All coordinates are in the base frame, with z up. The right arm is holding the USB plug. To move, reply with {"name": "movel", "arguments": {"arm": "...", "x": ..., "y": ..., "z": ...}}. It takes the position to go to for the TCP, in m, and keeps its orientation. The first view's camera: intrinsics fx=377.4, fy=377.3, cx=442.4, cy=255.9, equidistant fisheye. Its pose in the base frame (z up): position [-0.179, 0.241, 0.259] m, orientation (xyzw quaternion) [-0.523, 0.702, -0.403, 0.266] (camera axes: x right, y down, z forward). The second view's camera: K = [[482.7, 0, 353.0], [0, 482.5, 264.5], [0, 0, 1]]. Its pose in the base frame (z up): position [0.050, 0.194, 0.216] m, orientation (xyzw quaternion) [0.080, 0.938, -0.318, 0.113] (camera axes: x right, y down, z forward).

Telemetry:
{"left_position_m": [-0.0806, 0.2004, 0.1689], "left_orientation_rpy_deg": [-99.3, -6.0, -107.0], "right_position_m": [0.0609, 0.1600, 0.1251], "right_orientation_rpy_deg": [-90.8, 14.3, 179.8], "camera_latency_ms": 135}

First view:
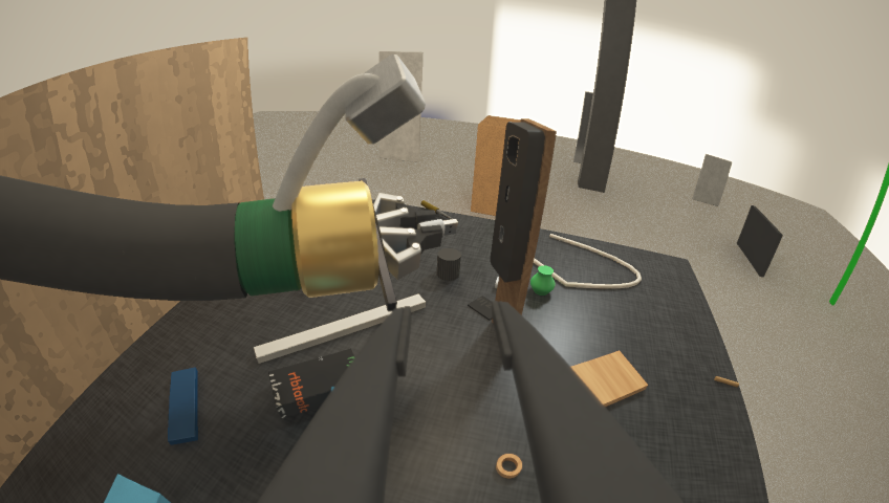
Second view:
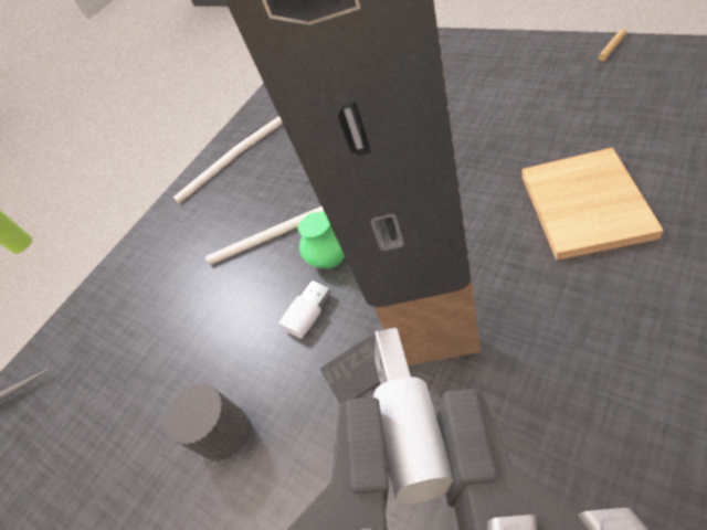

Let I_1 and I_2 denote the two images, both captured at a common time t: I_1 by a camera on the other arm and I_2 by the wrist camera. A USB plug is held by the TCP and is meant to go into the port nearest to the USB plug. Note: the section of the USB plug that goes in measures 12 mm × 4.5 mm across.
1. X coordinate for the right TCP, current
0.0609
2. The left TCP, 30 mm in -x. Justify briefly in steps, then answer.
Now at [-0.0806, 0.2004, 0.1689]
Move by [-0.0300, 0.0000, 0.0000]
x: -0.0806 - 0.0300 = -0.1106
y: 0.2004 + 0.0000 = 0.2004
z: 0.1689 + 0.0000 = 0.1689
Answer: {"name": "movel", "arguments": {"arm": "left", "x": -0.1106, "y": 0.2004, "z": 0.1689}}
